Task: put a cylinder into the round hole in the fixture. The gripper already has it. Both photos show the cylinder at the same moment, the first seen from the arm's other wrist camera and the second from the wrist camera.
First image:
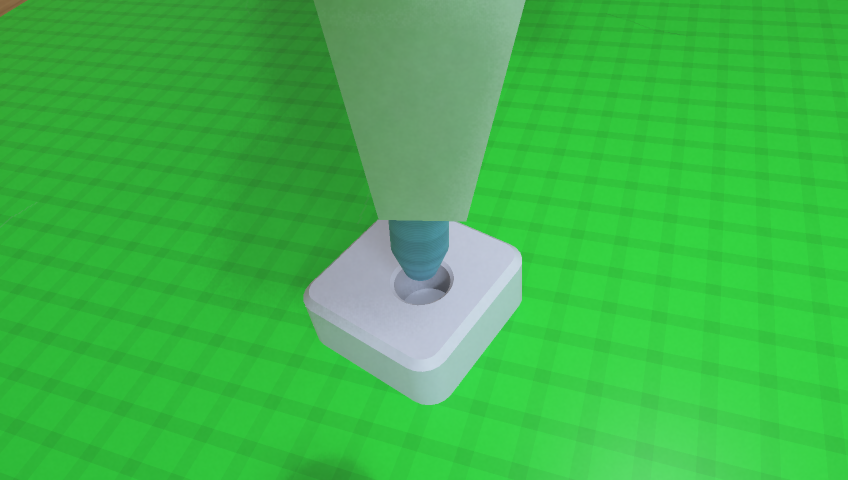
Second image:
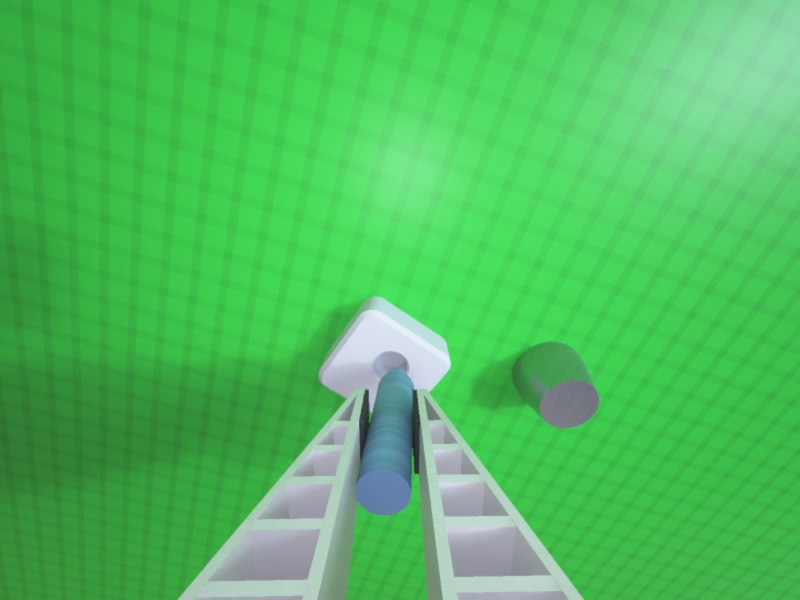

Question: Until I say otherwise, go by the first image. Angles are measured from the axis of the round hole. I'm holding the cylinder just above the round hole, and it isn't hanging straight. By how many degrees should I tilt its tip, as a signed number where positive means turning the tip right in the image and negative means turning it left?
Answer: 5°
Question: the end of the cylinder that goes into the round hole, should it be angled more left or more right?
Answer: right
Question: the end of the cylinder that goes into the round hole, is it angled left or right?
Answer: left
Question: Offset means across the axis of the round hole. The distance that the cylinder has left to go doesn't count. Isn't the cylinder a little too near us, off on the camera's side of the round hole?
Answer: Yes
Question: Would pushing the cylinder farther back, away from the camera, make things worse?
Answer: No
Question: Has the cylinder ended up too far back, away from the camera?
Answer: No
